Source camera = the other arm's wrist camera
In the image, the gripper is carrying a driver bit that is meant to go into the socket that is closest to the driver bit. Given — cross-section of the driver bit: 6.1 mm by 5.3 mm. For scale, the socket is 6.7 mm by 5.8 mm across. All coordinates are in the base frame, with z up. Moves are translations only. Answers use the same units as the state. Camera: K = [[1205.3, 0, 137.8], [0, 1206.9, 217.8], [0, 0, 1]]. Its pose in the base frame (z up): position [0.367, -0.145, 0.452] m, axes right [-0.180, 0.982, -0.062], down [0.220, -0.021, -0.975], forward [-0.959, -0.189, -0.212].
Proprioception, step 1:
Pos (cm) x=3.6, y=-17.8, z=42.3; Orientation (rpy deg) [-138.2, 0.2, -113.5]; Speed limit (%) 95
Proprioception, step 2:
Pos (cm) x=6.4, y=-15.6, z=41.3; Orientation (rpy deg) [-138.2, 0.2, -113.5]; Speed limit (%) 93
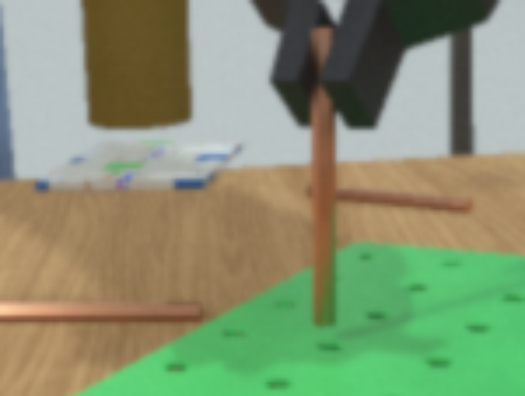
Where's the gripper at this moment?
x=6.4, y=-15.6, z=41.3
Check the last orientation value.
[-138.2, 0.2, -113.5]
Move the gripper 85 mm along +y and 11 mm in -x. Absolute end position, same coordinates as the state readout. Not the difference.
x=5.3, y=-7.1, z=41.3
